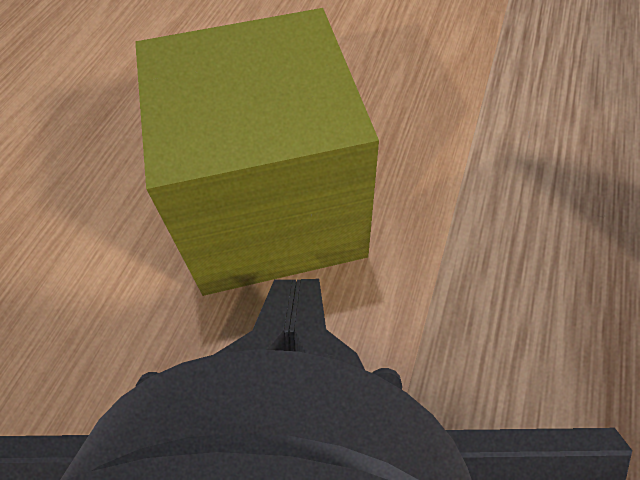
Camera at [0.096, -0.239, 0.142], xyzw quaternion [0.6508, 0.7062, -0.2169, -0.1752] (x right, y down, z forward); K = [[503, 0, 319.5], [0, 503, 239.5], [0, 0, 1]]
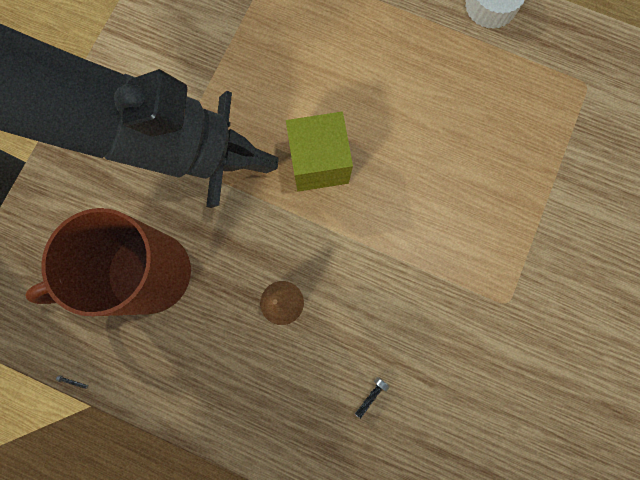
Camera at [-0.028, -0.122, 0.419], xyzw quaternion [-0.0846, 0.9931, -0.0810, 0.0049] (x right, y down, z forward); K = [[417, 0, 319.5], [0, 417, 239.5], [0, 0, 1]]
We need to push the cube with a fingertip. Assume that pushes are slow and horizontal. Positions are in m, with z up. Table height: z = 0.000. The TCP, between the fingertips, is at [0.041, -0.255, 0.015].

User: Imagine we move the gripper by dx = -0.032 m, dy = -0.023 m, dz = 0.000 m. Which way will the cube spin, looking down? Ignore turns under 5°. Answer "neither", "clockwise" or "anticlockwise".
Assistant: clockwise

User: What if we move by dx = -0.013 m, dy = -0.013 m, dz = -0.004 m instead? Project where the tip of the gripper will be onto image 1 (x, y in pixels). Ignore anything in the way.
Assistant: [261, 278]
